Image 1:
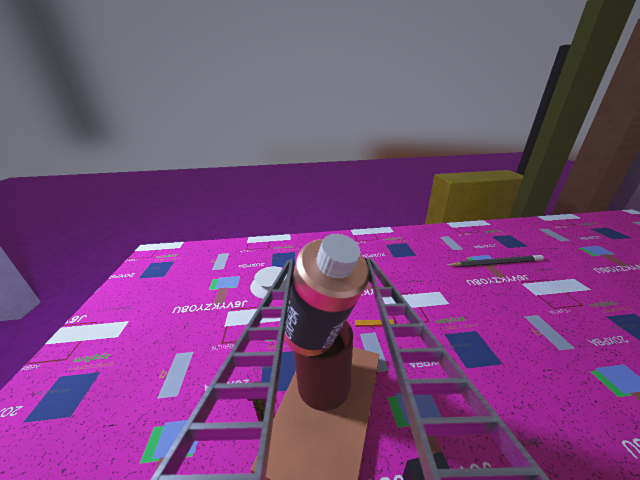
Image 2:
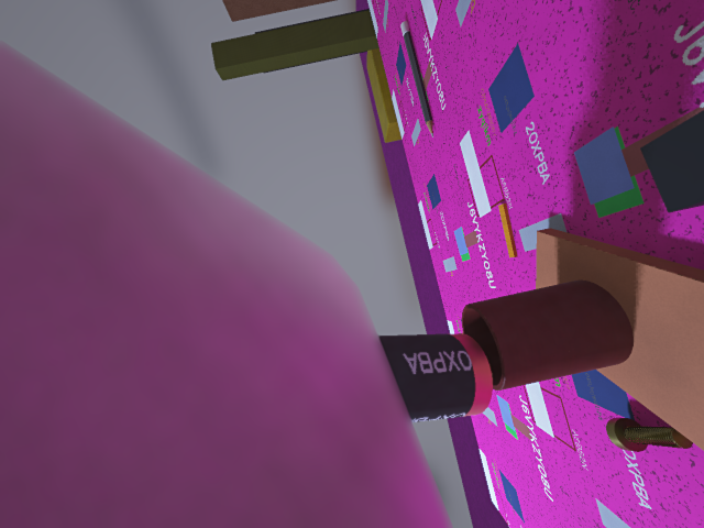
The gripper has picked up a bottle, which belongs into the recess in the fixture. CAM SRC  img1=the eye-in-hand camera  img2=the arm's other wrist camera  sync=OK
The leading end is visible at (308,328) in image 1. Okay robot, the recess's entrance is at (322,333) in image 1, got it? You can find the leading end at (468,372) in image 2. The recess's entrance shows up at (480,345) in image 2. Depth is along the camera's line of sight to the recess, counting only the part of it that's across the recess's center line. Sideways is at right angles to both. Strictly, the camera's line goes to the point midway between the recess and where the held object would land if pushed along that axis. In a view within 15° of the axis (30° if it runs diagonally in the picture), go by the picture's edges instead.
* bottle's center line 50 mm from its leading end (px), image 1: (324,289)
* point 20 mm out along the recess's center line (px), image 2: (444,353)
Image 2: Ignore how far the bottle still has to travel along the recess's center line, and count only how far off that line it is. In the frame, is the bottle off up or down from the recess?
down
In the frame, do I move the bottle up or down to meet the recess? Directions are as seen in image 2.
up
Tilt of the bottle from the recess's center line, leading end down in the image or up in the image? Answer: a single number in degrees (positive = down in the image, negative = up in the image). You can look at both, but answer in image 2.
7
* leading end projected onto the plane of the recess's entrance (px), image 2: (488,367)
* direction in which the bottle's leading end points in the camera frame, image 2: [0.96, 0.04, 0.26]
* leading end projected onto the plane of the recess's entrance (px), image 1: (309,339)
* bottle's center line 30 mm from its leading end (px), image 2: (416,375)
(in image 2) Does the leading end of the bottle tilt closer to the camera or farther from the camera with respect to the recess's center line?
farther
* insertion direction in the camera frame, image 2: [0.98, -0.21, 0.01]
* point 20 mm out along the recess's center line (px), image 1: (322,314)
